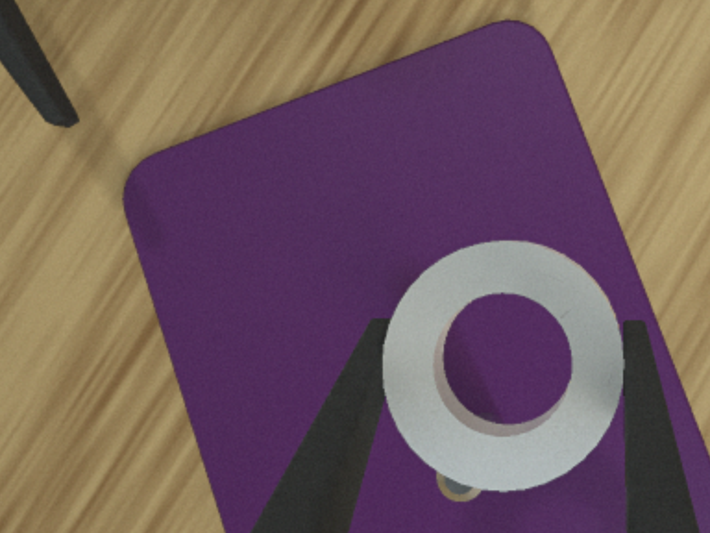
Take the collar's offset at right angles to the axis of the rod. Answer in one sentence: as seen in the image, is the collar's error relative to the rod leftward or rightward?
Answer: Its error is rightward.
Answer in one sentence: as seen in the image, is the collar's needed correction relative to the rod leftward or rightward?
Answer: Its needed correction is leftward.
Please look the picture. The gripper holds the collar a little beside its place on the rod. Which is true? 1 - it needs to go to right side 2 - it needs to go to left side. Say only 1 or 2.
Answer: 2
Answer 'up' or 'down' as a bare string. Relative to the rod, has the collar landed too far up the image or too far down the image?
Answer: up
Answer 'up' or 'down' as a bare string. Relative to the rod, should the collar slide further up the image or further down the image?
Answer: down
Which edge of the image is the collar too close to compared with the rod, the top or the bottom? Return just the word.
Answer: top
